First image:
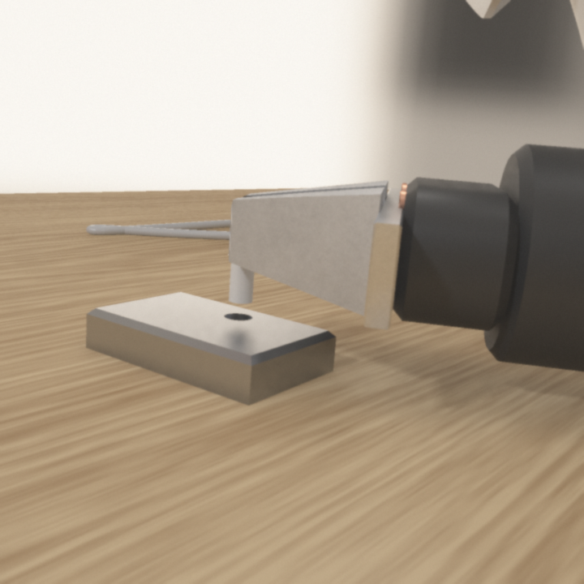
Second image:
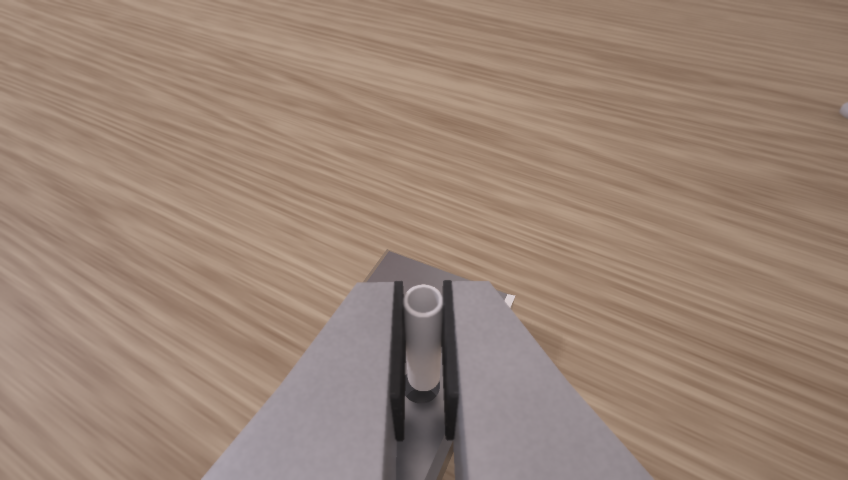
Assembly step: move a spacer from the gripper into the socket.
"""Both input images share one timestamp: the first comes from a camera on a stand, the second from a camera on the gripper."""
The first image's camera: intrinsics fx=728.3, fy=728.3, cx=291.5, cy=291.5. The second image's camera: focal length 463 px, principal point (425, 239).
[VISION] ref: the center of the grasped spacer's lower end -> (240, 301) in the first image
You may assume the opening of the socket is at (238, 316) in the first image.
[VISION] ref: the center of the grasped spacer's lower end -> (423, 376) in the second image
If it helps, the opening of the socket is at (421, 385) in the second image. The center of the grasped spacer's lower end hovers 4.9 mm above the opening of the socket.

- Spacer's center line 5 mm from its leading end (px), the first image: (241, 285)
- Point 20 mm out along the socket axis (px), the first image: (242, 252)
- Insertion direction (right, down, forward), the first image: [-0.08, 0.97, 0.22]
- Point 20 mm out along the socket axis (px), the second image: (420, 338)
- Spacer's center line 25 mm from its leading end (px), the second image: (423, 310)
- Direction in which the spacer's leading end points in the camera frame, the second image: [0.00, 0.69, 0.72]
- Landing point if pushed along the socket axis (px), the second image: (423, 386)
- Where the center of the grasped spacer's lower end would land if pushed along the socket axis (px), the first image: (239, 316)
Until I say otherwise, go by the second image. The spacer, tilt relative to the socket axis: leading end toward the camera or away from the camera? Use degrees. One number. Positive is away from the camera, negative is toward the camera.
0
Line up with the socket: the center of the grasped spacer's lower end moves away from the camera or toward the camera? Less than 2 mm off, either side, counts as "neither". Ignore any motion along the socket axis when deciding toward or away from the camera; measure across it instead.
neither
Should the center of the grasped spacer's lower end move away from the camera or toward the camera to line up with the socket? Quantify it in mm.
0 mm
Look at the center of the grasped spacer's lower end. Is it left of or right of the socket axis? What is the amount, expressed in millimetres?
Right, 1 mm
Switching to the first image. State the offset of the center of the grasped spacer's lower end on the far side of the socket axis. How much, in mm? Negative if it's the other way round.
1
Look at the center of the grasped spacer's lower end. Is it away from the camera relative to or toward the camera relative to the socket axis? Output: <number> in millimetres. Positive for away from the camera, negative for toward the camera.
1
